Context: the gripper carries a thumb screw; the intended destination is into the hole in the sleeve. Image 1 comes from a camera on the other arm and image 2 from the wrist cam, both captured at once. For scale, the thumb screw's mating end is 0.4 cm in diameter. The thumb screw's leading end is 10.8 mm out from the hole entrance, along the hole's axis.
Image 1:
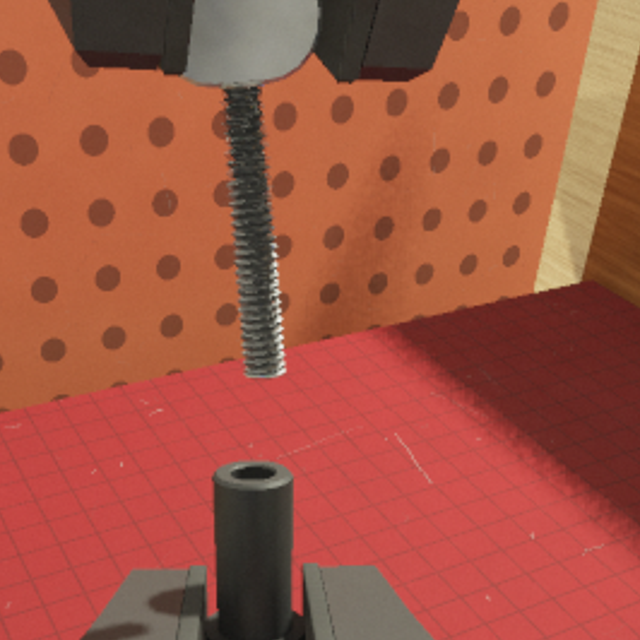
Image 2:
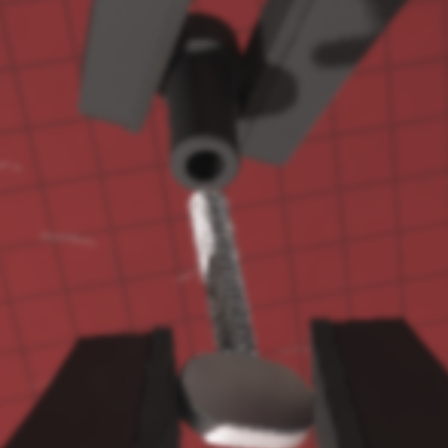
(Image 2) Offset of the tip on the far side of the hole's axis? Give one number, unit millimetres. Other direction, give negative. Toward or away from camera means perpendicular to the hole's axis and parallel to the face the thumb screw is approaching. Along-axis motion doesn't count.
-3.6
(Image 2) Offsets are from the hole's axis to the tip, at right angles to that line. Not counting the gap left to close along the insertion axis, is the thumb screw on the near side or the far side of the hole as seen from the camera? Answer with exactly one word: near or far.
near
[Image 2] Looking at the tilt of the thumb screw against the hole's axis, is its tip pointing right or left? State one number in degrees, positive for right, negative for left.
-4
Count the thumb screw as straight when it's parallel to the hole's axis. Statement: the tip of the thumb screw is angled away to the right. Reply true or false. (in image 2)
false
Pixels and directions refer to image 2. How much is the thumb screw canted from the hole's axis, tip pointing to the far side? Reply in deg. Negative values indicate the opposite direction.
0
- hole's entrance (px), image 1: (252, 472)
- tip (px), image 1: (264, 373)
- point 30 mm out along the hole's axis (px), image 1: (246, 143)
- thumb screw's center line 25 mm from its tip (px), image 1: (239, 66)
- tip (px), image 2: (208, 202)
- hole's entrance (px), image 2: (205, 166)
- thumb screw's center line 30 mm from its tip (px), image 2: (248, 413)
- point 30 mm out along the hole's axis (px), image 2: (219, 355)
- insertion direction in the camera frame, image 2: [-0.08, -0.74, 0.67]
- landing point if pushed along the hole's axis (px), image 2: (204, 141)
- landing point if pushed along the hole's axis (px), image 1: (266, 483)
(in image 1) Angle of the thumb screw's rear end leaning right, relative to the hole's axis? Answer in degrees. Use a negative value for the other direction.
-4
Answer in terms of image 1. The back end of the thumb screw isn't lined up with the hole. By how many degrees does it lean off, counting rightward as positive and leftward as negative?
-4°
